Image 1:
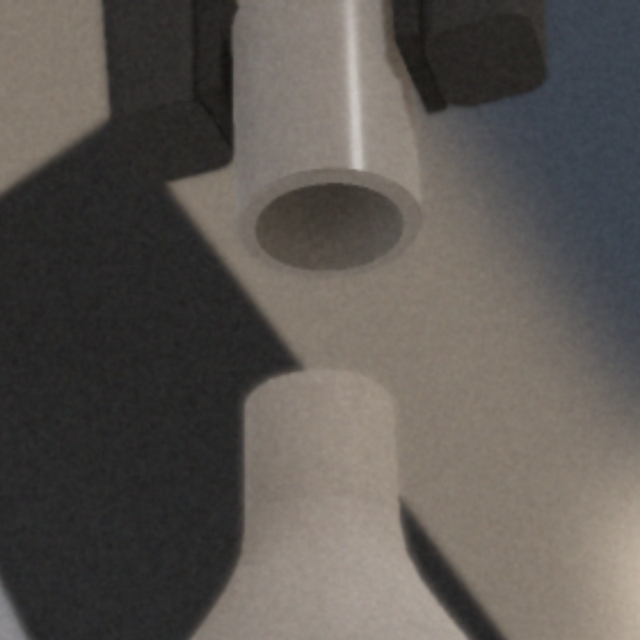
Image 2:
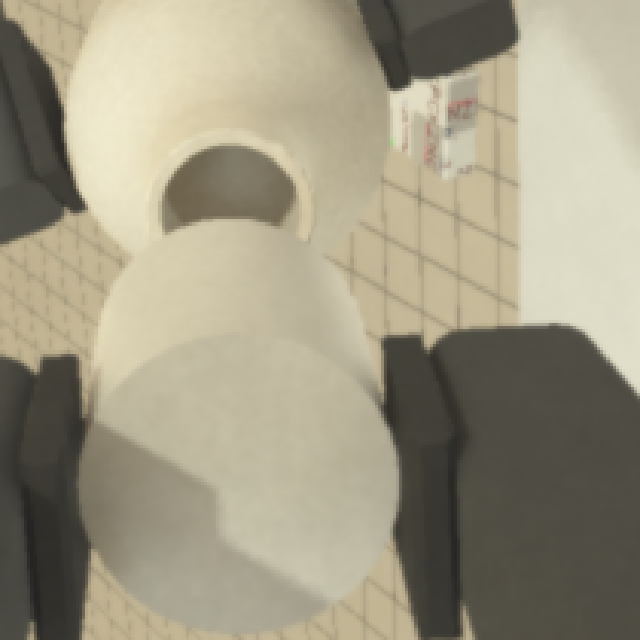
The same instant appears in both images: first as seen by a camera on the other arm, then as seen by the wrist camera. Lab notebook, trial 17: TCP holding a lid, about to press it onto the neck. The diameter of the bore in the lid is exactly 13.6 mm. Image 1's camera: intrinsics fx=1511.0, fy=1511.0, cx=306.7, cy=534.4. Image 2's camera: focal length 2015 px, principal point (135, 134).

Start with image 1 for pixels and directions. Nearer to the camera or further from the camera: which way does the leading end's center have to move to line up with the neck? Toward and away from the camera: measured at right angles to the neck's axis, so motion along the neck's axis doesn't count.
nearer
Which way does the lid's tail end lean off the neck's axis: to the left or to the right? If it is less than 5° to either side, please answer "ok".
ok
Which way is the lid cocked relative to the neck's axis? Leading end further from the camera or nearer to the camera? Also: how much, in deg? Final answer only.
nearer, 1°
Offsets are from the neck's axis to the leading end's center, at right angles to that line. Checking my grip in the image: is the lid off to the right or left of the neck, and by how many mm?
Right, 1.4 mm
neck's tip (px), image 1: (319, 404)
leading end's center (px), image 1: (329, 229)
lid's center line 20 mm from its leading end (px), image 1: (321, 56)
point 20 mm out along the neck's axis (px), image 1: (312, 205)
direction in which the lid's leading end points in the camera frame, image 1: [0.03, 0.92, -0.40]
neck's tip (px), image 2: (229, 213)
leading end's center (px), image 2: (229, 345)
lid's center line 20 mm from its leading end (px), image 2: (237, 465)
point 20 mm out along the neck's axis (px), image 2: (232, 293)
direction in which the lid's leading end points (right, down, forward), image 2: [0.03, -0.22, 0.97]
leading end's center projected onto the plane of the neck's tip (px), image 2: (228, 260)
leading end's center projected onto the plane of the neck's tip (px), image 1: (336, 422)
